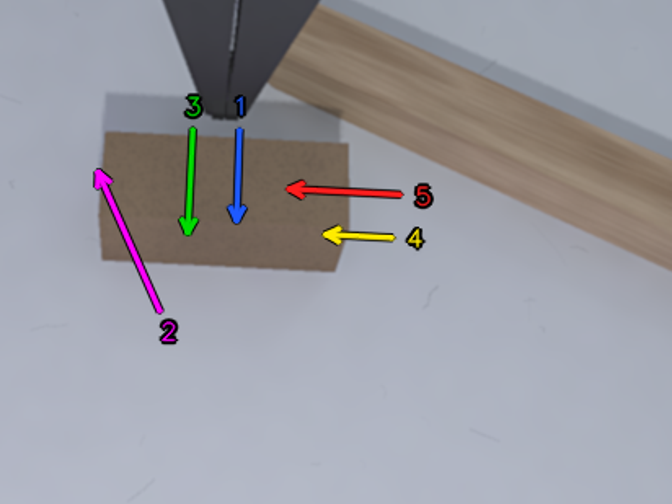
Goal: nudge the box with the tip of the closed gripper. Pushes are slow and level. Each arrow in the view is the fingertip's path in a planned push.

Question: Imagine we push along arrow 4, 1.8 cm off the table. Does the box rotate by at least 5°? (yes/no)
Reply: no
